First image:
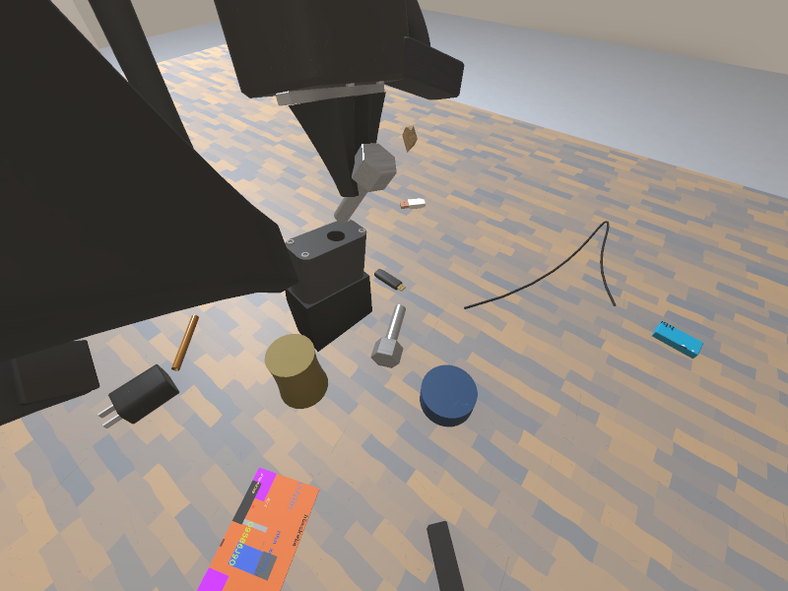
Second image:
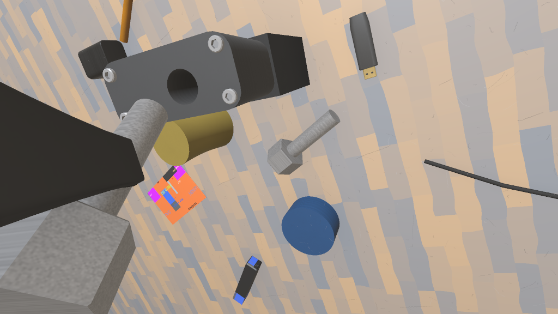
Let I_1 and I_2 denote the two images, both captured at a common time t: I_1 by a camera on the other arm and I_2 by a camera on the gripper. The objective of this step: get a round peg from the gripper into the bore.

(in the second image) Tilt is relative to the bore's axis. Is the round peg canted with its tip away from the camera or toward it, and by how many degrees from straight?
Tip away from the camera, 8°
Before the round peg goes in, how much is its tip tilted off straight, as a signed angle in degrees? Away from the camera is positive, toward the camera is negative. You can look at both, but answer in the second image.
+8°
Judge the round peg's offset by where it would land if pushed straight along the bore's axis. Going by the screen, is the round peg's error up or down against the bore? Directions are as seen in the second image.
The error is down on the screen.
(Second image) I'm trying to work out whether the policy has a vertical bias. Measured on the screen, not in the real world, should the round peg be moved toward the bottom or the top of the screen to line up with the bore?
Top
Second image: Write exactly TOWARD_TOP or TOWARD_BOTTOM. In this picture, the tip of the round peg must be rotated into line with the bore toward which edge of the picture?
TOWARD_BOTTOM
